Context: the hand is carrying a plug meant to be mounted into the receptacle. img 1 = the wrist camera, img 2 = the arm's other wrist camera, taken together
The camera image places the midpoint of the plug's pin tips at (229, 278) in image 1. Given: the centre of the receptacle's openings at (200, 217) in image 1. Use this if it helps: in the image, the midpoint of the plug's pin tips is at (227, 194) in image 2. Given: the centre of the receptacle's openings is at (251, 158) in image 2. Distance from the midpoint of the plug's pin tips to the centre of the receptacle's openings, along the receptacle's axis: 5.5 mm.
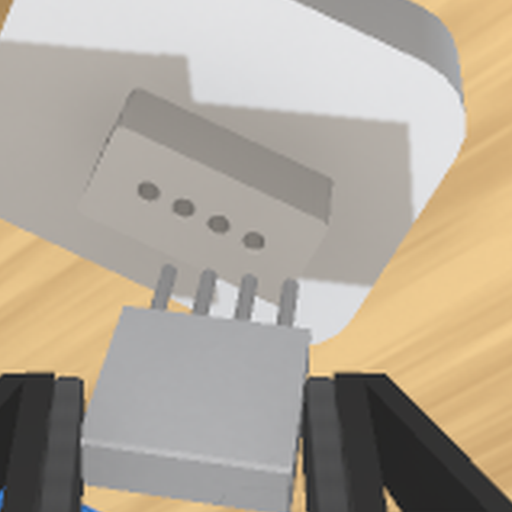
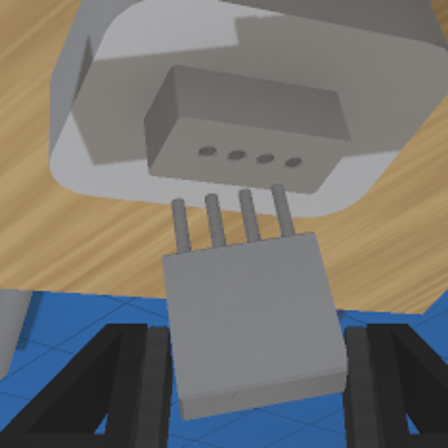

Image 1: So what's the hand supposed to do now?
Tilt the plug's tail end 2° to the near side, pivoting on its tip. Roll it 23° clockwise, as seen from its tail end. Move the plug 3.7 mm left and 1.3 mm to the near side. Then push it straight in.
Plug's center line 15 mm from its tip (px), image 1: (199, 410)
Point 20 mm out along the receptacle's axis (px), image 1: (158, 373)
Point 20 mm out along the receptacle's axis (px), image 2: (284, 330)
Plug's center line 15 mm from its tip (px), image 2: (253, 328)
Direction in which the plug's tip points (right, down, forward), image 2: [-0.18, -0.65, 0.73]
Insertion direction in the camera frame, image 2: [-0.16, -0.69, 0.71]
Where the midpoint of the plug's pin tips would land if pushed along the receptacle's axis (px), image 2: (220, 151)
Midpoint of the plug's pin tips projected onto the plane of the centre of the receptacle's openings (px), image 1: (237, 239)
